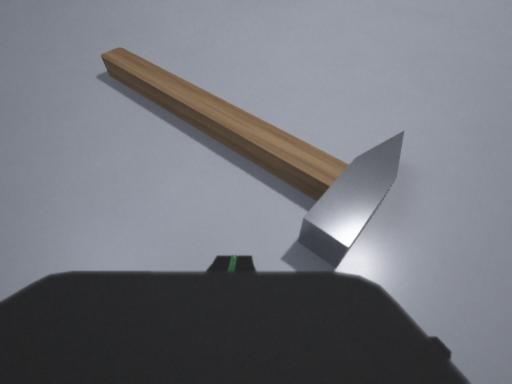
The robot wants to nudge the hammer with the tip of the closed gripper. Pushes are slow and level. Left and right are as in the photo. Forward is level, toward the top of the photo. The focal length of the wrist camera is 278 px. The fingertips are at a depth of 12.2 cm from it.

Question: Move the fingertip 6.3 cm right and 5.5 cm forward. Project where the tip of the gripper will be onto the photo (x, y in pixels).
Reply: (352, 174)

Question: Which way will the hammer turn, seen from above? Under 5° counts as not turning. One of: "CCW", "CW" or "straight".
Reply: CCW
